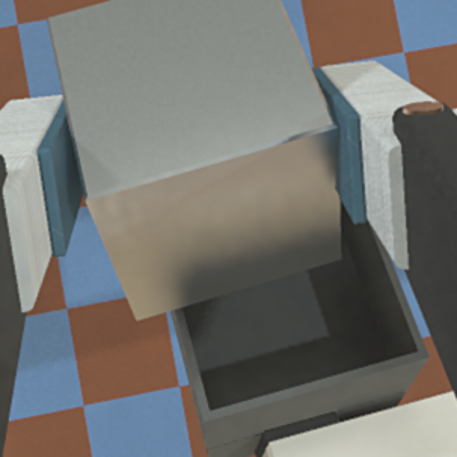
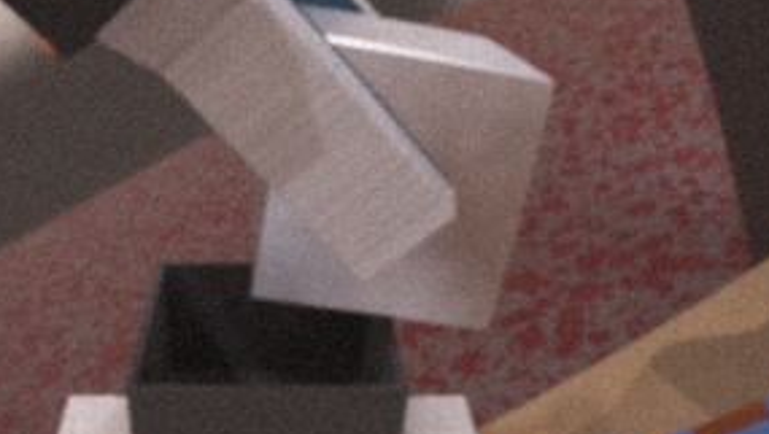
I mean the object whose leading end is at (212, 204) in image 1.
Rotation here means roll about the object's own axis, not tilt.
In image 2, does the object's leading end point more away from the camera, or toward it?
away
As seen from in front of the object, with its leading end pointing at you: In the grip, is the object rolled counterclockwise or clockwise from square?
clockwise
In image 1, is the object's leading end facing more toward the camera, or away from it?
away
